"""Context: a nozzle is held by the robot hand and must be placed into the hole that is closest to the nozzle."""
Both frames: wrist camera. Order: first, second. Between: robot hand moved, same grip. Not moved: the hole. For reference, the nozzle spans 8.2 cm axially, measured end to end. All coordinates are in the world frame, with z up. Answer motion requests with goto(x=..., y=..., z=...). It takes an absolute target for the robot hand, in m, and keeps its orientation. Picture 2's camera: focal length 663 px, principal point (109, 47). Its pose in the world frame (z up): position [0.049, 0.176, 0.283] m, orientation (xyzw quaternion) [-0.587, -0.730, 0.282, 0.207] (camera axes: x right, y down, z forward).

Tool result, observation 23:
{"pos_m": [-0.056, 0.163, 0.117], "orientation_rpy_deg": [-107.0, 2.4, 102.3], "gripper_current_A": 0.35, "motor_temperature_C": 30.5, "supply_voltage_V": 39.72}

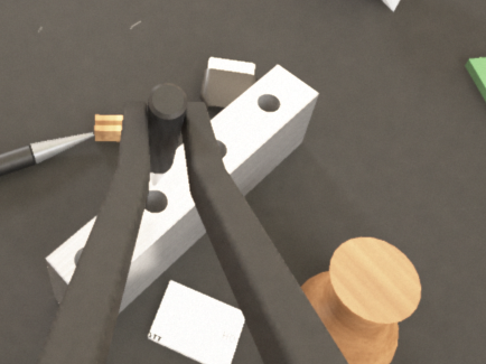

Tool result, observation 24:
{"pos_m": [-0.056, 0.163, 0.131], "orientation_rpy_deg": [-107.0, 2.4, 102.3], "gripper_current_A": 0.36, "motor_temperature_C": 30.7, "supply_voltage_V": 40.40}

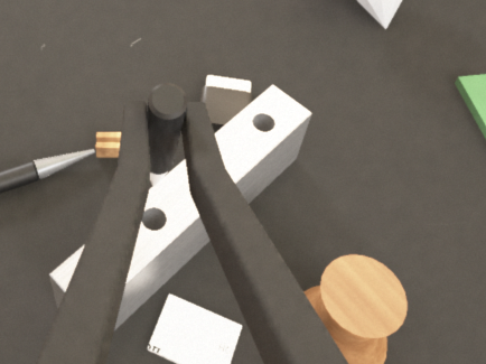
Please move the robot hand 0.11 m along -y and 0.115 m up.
goto(x=-0.056, y=0.053, z=0.246)
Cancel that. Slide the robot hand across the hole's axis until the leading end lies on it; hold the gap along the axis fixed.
goto(x=-0.057, y=0.163, z=0.131)
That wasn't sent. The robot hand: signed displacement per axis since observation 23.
[0.000, 0.000, 0.014]
